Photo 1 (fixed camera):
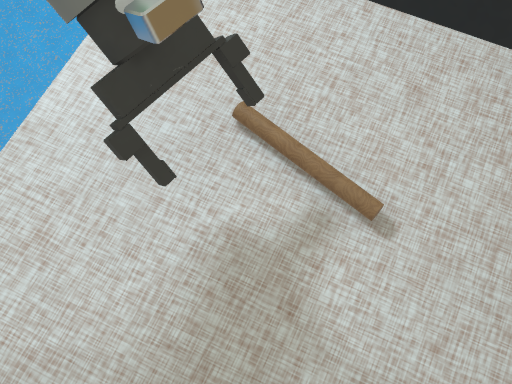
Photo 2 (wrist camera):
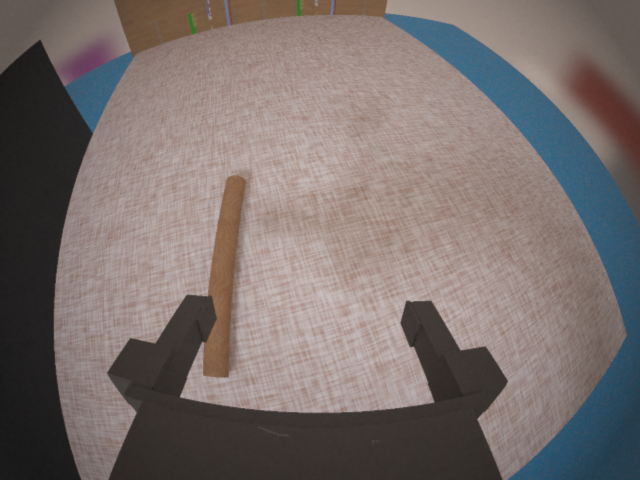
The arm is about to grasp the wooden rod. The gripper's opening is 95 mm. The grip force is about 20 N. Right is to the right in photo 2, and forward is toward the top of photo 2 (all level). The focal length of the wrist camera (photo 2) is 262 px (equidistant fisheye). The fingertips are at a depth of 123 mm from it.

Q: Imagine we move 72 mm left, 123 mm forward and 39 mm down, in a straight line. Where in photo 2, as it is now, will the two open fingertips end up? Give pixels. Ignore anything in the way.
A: (180, 174) and (282, 171)

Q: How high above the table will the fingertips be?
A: 45 mm

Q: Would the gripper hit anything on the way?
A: No.

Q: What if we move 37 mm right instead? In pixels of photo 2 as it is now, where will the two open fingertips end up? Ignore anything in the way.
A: (287, 311) and (463, 307)

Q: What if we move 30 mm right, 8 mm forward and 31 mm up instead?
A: (262, 274) and (481, 275)
